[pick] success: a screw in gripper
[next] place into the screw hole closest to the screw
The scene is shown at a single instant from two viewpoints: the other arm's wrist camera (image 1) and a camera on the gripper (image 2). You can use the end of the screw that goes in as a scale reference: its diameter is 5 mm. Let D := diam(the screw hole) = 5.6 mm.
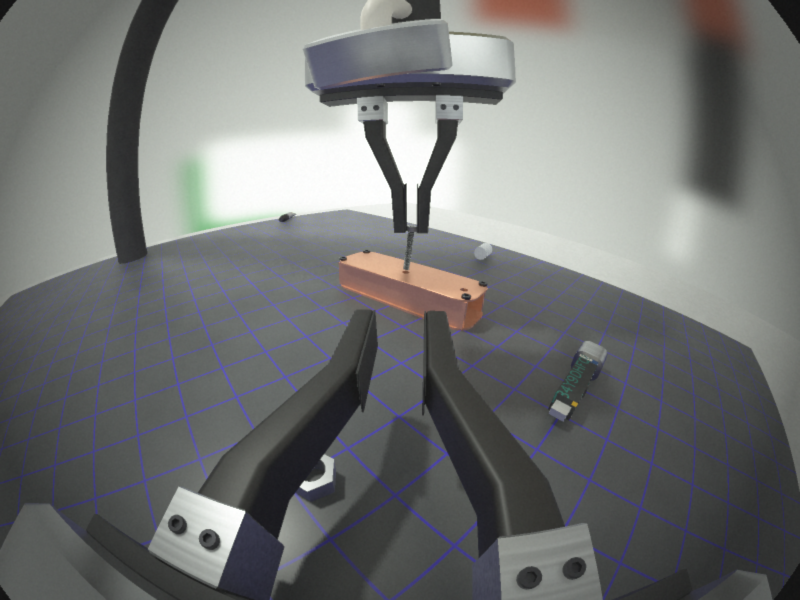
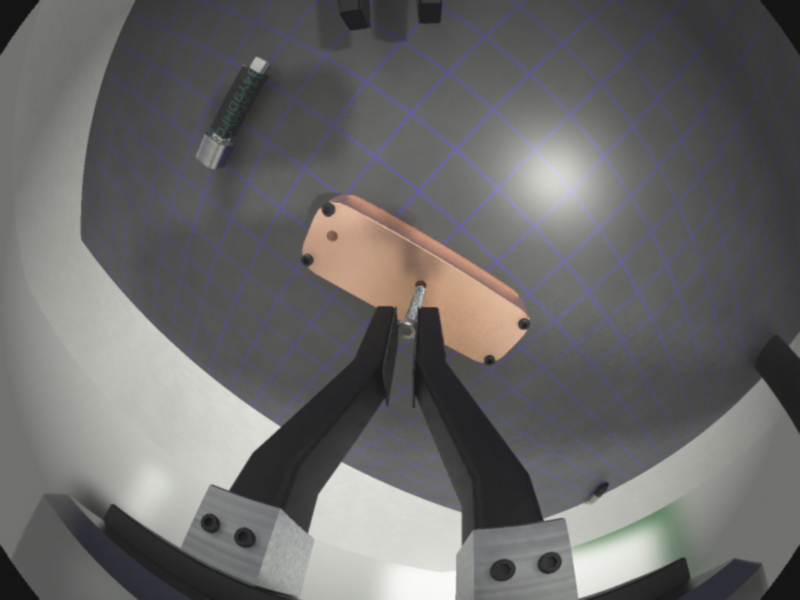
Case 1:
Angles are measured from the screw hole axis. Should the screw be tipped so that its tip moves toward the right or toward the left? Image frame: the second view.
Its tip should move toward the left.
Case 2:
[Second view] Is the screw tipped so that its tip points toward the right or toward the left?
Its tip points toward the right.
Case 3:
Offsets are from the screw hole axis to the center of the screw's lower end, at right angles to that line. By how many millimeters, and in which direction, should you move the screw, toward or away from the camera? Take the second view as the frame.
1.7 mm toward the camera
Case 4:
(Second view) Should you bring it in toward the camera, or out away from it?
In toward the camera
